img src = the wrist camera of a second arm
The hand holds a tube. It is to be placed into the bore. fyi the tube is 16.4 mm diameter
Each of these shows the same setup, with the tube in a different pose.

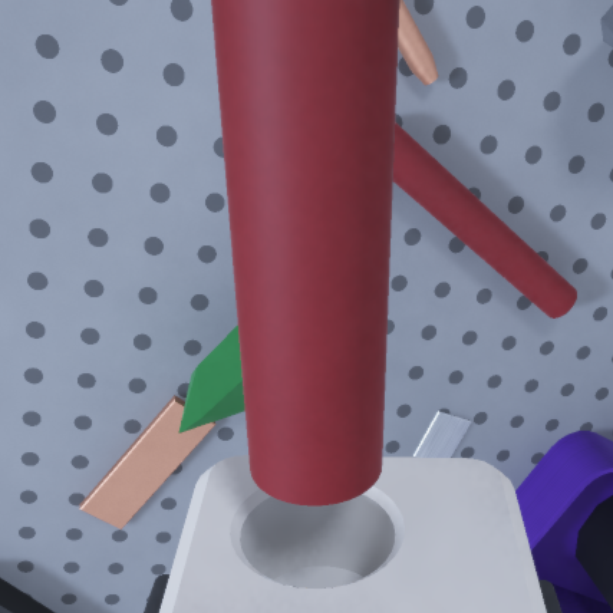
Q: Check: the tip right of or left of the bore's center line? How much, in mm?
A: 0 mm
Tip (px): (316, 464)
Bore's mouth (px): (317, 525)

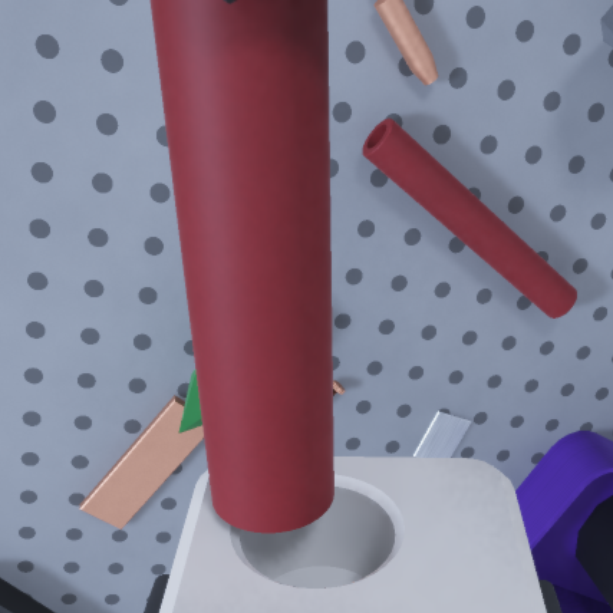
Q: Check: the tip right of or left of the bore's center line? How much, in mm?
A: 6 mm left
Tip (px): (273, 493)
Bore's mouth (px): (317, 525)

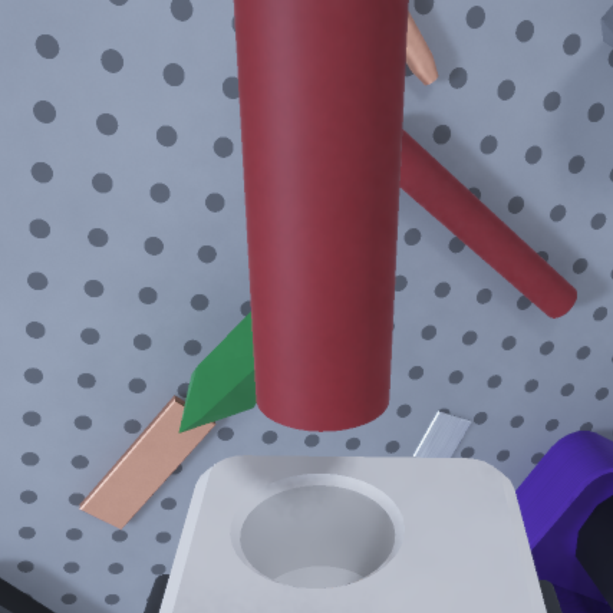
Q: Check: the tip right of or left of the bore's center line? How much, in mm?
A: 1 mm right
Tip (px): (323, 397)
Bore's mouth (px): (317, 525)

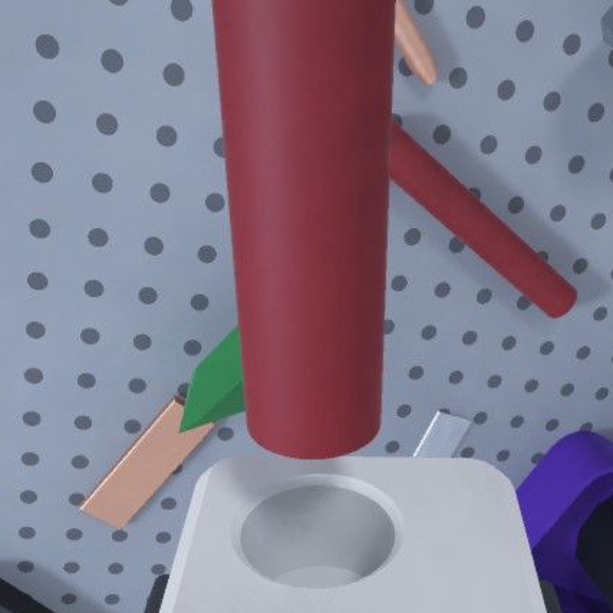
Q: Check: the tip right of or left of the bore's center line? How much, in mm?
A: 0 mm
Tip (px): (314, 420)
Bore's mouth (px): (317, 525)

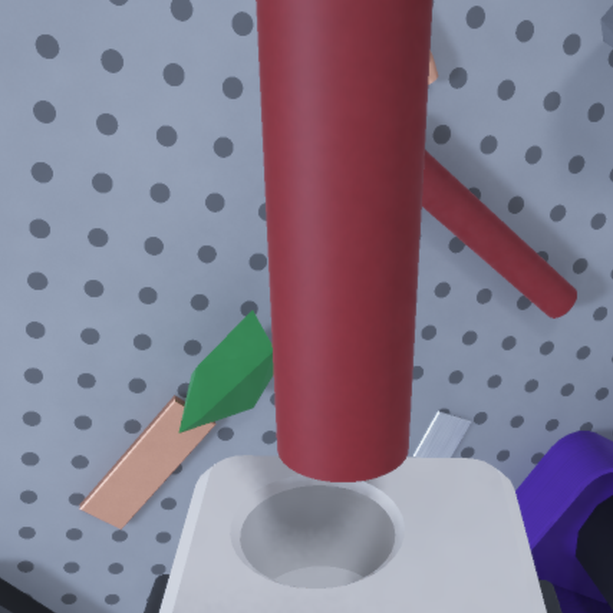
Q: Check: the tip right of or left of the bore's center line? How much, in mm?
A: 3 mm right
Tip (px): (343, 446)
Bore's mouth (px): (317, 525)

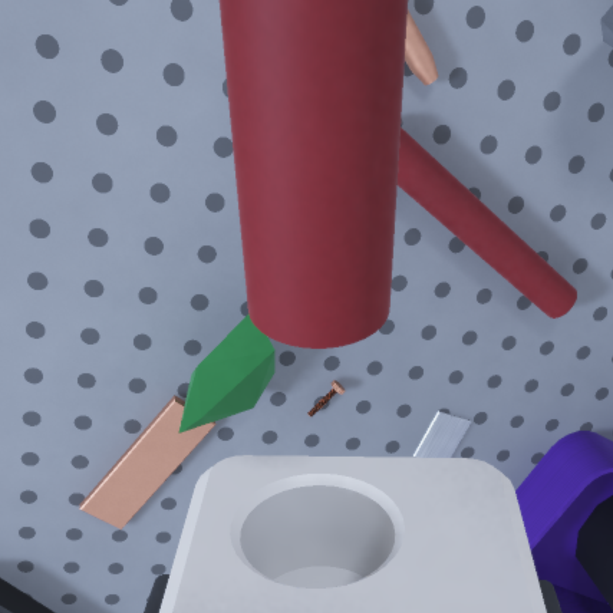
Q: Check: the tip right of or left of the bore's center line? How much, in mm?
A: 1 mm right
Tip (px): (319, 305)
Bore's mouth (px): (317, 525)

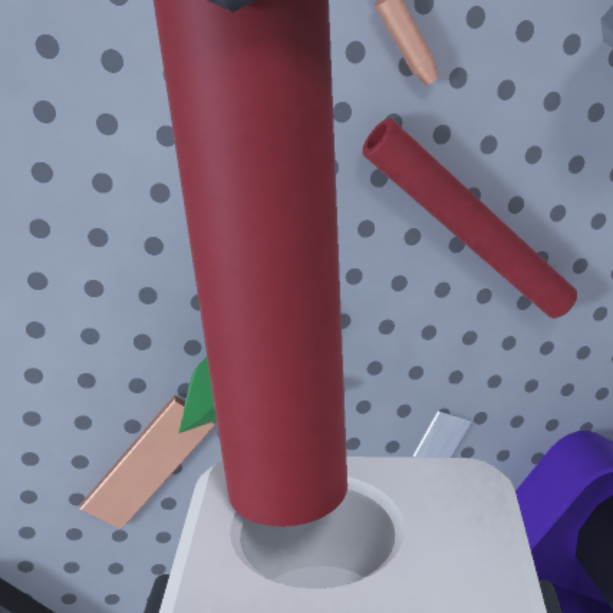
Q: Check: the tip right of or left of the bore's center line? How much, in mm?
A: 4 mm left
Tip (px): (287, 487)
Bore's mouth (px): (317, 525)

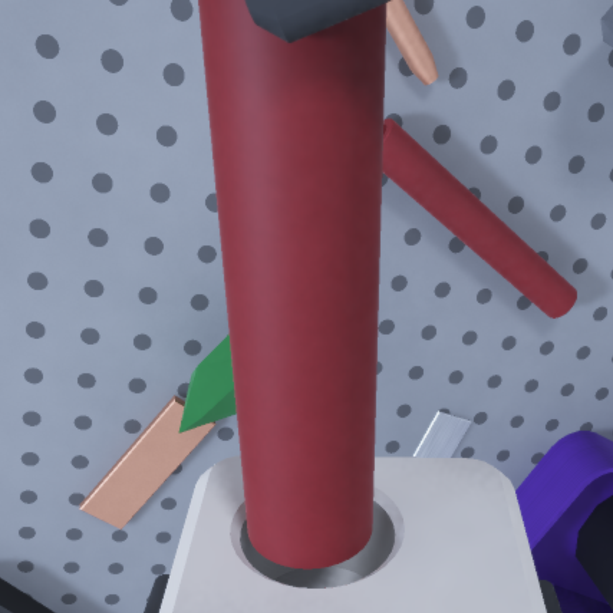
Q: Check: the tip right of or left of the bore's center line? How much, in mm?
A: 1 mm left
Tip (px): (310, 525)
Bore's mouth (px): (317, 525)
